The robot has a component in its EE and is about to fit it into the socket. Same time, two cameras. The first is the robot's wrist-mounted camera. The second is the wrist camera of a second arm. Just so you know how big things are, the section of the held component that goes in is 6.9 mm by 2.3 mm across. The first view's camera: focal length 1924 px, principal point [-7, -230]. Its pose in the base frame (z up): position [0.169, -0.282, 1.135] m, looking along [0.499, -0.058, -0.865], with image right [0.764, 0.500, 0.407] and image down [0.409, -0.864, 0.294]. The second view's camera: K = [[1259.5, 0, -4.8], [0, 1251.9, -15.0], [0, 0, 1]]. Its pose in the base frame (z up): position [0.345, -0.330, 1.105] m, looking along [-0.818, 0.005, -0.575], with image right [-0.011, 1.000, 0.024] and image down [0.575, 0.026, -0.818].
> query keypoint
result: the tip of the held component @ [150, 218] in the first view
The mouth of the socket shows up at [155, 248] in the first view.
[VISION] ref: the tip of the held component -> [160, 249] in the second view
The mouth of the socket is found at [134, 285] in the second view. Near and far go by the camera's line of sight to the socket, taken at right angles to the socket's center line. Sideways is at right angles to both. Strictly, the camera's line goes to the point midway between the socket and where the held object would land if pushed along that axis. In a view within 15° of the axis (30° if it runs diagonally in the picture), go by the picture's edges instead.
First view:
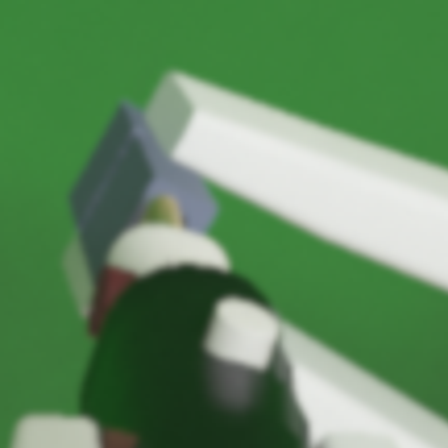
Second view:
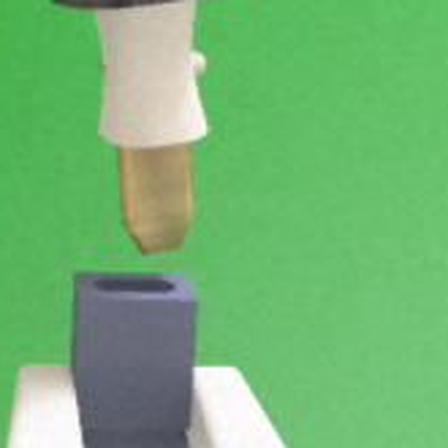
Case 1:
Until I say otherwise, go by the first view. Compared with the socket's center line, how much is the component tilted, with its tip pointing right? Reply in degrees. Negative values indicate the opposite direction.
5

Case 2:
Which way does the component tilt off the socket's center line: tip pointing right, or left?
right

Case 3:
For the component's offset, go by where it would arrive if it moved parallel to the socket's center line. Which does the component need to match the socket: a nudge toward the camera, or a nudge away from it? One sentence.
It needs a nudge away from the camera.

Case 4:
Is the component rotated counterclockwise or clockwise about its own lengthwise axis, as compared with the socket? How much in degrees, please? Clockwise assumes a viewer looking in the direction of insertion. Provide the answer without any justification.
12° counterclockwise

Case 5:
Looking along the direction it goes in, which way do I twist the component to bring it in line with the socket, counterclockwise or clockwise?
Twist it 12° clockwise.

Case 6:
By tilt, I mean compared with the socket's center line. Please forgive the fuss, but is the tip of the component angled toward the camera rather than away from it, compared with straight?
Yes

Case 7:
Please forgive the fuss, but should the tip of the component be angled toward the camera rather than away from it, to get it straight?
No
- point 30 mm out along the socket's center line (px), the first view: [218, 410]
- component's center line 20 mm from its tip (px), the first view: [174, 346]
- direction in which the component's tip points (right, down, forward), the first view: [0.00, -0.20, 0.98]
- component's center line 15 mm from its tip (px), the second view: [149, 89]
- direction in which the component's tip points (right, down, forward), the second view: [0.09, 0.98, 0.19]
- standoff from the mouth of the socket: 2.5 mm
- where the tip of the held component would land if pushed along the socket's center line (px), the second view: [159, 275]
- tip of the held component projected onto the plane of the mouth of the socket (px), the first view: [146, 208]
